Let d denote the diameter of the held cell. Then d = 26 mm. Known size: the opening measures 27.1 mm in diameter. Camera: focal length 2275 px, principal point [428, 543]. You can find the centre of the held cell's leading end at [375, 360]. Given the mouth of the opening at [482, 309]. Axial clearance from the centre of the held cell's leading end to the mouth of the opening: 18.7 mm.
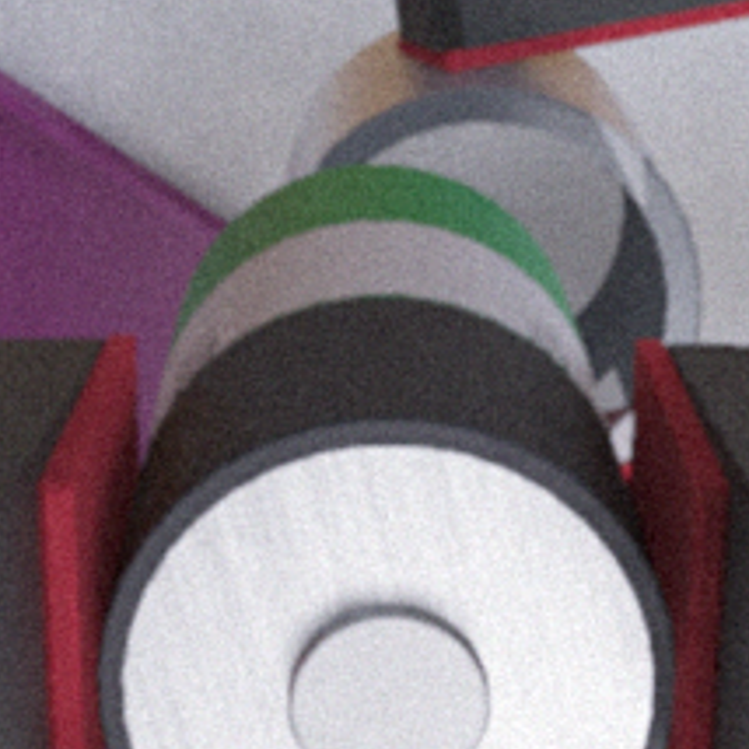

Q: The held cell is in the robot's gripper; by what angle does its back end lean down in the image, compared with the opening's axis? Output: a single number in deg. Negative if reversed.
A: 2

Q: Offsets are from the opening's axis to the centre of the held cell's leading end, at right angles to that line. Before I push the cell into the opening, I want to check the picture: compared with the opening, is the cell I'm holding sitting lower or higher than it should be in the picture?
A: higher

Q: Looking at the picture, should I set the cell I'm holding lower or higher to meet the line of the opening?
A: lower

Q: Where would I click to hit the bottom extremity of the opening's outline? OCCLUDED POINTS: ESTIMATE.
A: [480, 485]

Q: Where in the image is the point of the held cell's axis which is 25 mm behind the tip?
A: [380, 496]

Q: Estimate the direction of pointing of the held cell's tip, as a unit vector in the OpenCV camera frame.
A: [-0.03, -0.37, 0.93]

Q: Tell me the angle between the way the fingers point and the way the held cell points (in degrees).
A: 3

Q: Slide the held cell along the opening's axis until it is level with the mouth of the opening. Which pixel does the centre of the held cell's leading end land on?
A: [377, 290]
